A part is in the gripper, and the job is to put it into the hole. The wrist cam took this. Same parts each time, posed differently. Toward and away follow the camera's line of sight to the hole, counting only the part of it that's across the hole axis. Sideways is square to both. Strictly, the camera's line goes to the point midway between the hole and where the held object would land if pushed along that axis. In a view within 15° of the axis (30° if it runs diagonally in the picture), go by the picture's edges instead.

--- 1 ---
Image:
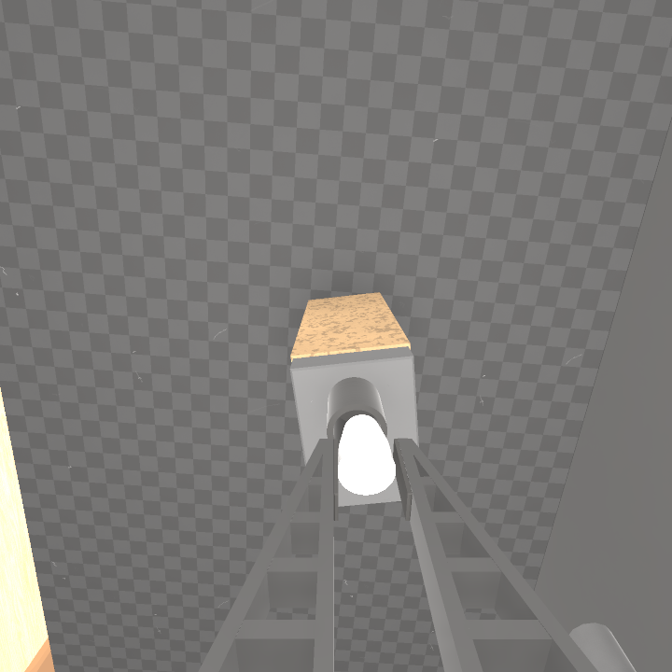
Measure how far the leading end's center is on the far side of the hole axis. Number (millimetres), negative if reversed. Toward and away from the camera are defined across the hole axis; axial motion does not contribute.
-2.2
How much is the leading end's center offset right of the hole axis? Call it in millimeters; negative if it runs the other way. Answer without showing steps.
1.8
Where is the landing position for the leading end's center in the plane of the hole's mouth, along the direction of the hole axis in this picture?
(361, 426)

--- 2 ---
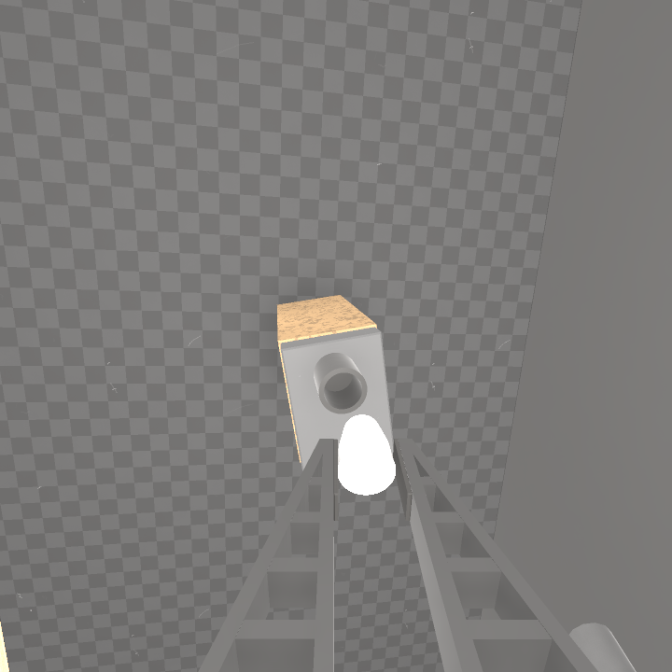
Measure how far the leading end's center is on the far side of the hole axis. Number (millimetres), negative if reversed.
0.0
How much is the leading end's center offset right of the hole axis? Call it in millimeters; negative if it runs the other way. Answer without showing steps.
0.2
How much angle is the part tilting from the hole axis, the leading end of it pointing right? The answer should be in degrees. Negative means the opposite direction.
10
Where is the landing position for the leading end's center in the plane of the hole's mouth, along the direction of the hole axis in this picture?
(343, 390)

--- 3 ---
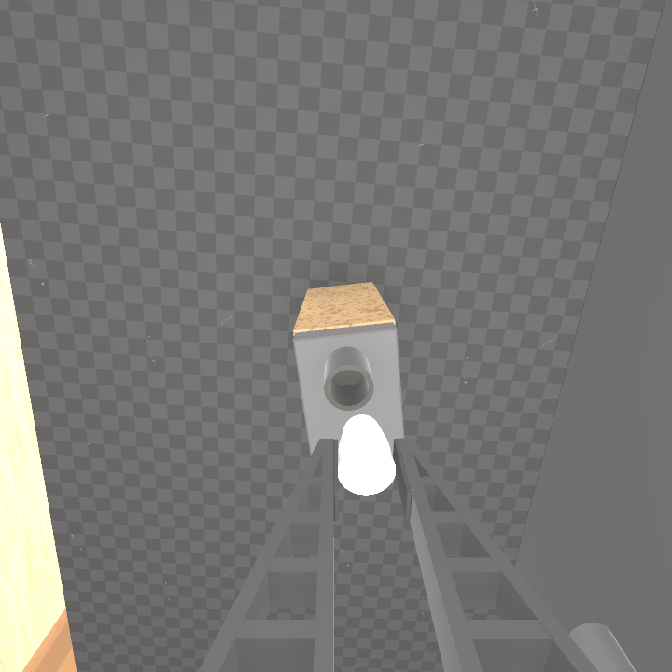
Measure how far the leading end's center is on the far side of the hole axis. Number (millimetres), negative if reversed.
0.5
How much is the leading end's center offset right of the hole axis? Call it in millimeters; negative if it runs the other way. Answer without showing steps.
3.3
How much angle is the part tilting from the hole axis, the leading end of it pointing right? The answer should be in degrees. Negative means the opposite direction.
0
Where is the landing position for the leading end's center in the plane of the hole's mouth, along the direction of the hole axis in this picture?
(356, 388)

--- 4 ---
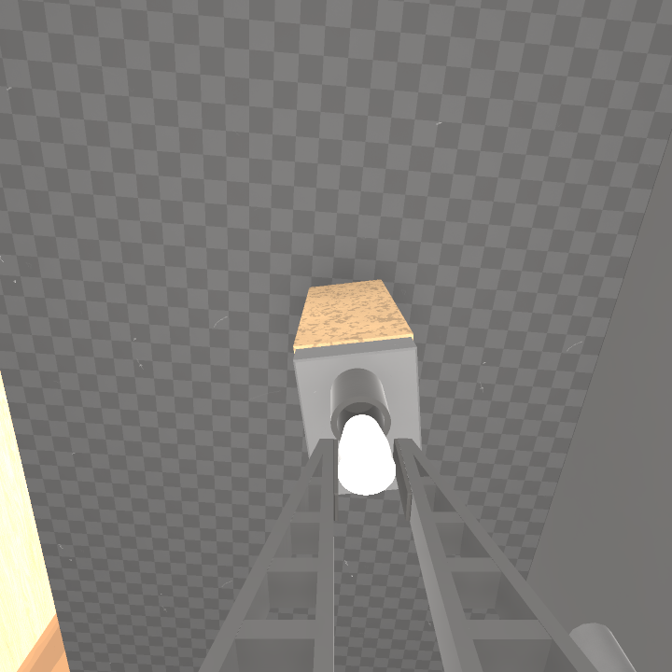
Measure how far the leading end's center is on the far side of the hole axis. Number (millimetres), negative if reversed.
0.0
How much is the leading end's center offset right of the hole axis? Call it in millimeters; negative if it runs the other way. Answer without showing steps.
0.0
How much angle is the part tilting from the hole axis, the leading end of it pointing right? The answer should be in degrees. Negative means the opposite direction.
0
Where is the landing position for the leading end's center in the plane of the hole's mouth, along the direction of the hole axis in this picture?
(360, 423)

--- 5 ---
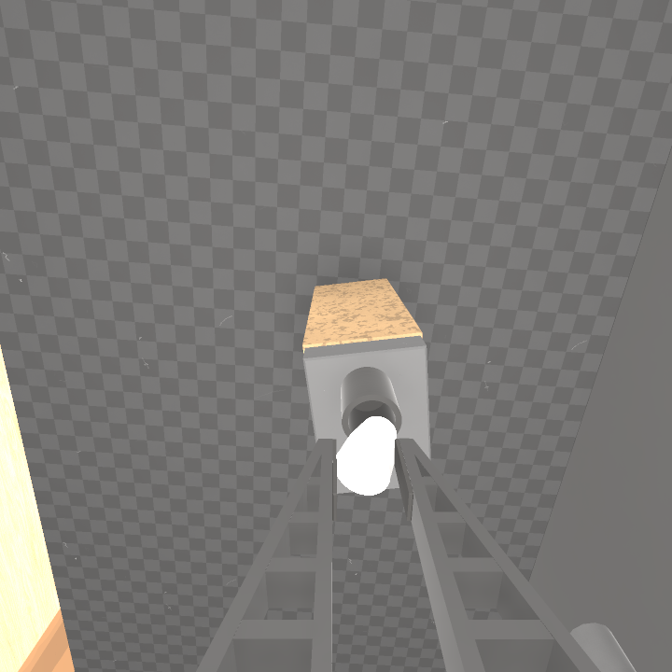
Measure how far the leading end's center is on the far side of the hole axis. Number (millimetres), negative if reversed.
0.7
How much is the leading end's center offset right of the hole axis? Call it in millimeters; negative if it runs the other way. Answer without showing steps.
1.9
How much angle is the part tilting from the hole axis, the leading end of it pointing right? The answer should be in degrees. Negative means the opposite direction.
20
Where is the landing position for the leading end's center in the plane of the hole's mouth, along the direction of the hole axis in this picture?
(377, 422)

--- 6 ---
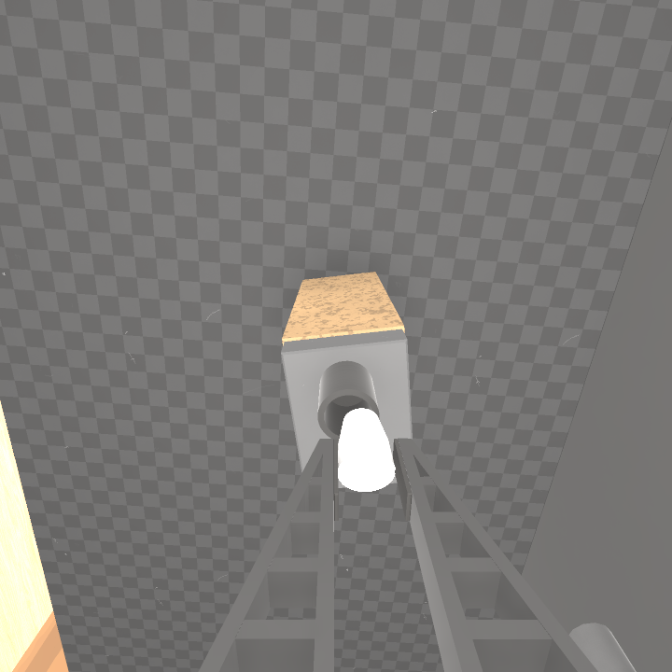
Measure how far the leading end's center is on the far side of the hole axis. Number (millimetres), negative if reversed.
1.1
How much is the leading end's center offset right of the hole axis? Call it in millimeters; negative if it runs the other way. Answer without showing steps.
4.5
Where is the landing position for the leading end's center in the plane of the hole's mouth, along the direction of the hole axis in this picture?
(360, 418)

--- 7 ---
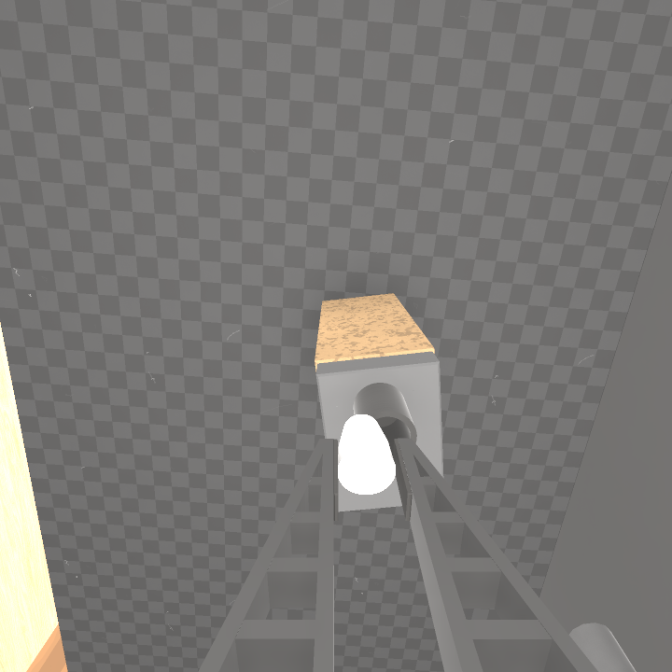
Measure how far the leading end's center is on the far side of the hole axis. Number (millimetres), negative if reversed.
-7.5
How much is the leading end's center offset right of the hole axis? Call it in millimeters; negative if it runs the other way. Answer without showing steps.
-8.9
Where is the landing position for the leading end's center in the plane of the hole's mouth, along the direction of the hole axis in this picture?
(360, 424)

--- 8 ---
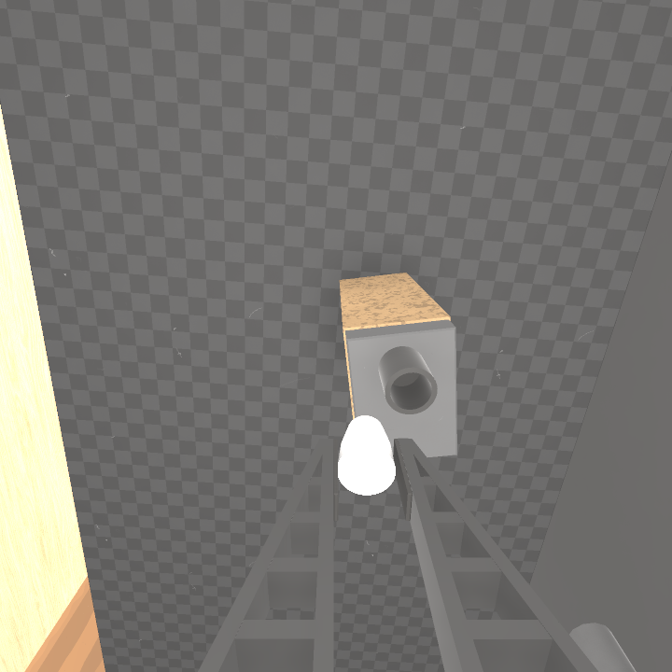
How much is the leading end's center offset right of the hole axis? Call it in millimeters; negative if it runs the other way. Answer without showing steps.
-21.9
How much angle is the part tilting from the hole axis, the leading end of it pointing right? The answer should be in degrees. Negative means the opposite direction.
3
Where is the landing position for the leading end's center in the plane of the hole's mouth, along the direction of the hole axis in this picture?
(360, 394)
